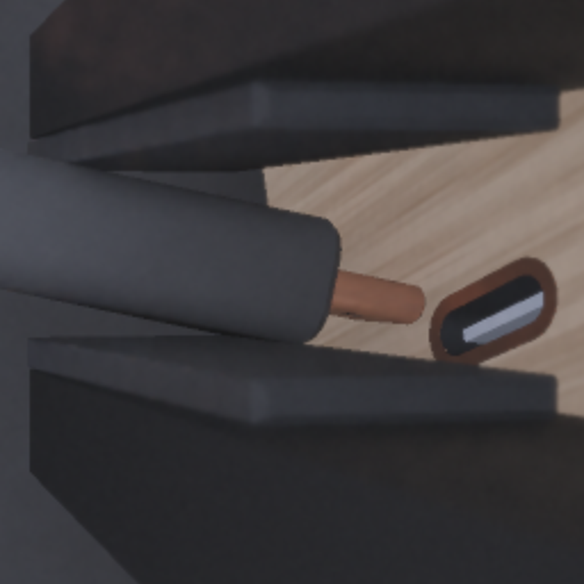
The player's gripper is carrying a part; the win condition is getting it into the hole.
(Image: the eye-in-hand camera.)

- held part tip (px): (388, 304)
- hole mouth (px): (489, 316)
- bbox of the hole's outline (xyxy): [440, 275, 544, 355]
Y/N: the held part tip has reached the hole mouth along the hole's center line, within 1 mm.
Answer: yes
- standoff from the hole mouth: 0.4 mm
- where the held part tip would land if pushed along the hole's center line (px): (395, 304)
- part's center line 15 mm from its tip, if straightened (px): (166, 287)
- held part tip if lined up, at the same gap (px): (482, 316)
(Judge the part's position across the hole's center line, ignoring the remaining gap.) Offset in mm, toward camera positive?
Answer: -8.7 mm
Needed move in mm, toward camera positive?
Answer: 8.7 mm
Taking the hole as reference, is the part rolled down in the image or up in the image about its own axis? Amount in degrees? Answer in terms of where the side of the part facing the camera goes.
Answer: 22.2° down
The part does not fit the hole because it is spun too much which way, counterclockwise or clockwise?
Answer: clockwise
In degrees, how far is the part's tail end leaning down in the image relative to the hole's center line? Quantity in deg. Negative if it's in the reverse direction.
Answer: -7.4
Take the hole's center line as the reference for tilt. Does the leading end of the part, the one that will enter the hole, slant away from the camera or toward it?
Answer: toward
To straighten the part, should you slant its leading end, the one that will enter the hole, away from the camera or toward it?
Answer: away
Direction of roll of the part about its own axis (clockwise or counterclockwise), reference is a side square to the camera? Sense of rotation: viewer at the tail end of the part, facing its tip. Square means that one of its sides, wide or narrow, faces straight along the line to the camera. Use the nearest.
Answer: counterclockwise
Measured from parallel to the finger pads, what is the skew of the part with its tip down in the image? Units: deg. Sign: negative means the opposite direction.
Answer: 11.8
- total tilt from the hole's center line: 8.0°
